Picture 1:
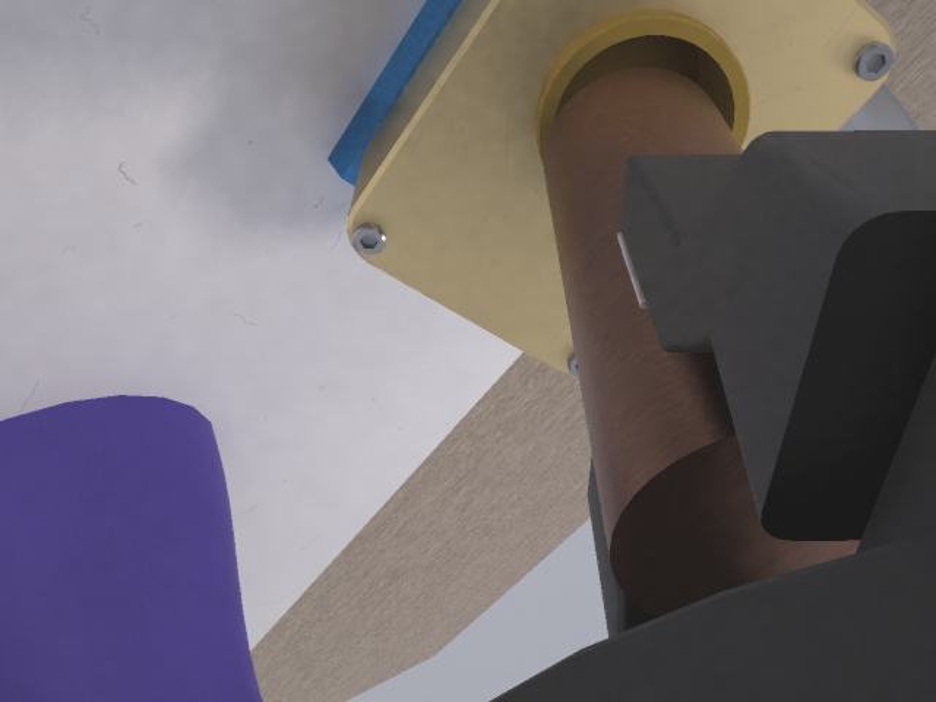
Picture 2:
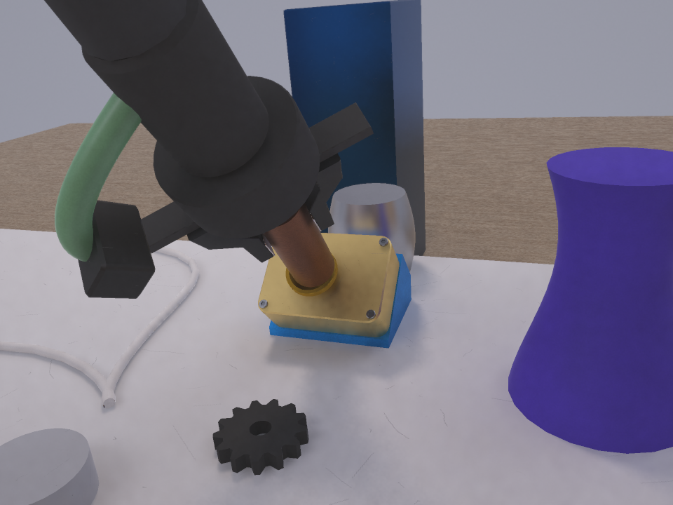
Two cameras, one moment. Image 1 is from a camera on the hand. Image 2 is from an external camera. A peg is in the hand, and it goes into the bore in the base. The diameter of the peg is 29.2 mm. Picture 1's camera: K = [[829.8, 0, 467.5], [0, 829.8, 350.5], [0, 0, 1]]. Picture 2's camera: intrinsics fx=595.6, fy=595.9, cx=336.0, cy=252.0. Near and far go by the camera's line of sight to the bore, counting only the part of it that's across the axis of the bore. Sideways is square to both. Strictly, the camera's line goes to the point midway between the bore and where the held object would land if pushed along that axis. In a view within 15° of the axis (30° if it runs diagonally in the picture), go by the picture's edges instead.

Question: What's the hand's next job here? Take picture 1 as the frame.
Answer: Tilt the peg's back end 2 deg toward the camera, pivoting on its tip. Shift the peg 3.3 mm right and 1.4 mm toward the camera. Then push it straight in.
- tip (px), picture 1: [633, 156]
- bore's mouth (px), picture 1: [643, 127]
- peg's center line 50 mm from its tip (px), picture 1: [703, 347]
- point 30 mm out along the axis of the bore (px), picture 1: [682, 209]
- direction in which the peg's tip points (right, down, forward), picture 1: [-0.01, -0.62, 0.78]
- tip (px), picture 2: [313, 266]
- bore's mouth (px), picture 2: [310, 269]
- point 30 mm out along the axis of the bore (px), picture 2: [295, 249]
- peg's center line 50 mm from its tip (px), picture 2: [290, 229]
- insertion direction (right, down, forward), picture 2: [0.27, 0.44, 0.86]
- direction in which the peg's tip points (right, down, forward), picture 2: [0.23, 0.46, 0.86]
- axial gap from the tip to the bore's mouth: 5.3 mm
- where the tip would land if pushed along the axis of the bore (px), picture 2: [315, 270]
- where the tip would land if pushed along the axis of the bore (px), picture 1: [627, 144]
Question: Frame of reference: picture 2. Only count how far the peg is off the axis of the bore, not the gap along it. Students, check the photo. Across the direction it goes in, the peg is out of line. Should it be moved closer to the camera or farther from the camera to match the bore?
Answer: Farther
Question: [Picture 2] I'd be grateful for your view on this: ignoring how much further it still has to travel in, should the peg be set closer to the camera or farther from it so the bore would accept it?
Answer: farther
